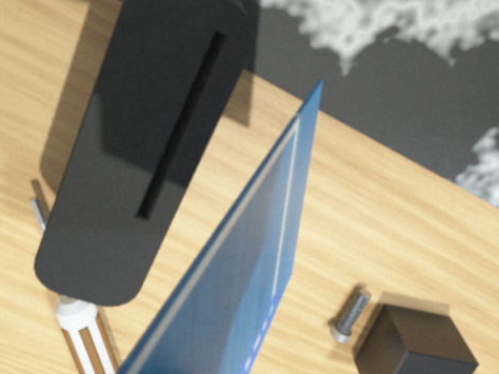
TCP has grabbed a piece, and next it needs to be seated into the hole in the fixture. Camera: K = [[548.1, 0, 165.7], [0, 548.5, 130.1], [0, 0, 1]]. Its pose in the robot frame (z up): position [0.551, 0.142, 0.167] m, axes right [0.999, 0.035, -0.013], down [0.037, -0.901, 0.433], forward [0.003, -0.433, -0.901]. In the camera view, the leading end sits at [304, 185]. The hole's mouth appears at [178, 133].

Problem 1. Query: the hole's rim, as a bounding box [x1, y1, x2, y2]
[136, 31, 227, 219]

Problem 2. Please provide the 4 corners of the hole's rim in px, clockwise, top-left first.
[215, 31], [227, 36], [146, 219], [136, 216]

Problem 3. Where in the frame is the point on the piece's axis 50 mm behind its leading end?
[231, 328]

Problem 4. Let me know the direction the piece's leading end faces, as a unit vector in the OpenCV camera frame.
[0.44, -0.39, 0.80]

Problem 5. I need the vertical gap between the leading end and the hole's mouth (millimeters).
14.3 mm

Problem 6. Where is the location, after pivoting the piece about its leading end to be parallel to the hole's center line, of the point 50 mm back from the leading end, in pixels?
[373, 352]

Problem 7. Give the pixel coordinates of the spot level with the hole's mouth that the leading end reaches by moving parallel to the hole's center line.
[292, 156]

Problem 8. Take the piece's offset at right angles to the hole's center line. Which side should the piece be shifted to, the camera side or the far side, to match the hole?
The camera side, 13.7 mm.

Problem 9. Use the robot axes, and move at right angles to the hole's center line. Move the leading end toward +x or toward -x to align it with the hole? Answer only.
-x

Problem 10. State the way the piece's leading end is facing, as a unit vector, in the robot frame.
[0.43, 0.02, -0.90]

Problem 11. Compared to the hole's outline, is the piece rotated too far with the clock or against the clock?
against

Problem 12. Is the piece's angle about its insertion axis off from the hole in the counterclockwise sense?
Yes.

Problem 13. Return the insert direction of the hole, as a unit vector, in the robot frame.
[0.00, 0.00, -1.00]

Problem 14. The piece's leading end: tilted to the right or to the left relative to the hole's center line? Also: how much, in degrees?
Right, 24.9°

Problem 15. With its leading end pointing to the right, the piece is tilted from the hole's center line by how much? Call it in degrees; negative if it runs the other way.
+24.9

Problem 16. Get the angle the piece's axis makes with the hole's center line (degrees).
25.7°
